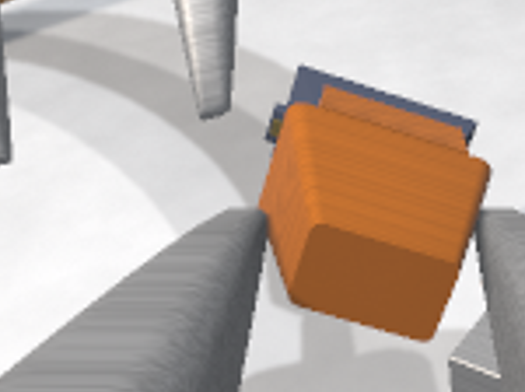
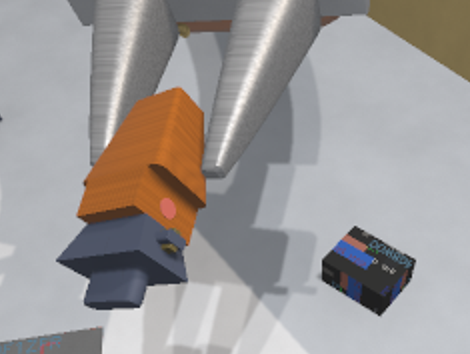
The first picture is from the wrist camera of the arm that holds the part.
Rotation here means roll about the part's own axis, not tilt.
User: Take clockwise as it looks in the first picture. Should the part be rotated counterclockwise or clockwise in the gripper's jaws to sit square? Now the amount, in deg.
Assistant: 18 deg counterclockwise
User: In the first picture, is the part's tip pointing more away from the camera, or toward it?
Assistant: Away
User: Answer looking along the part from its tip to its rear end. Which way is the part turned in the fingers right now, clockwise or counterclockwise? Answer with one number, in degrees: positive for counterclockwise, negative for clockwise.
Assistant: 18
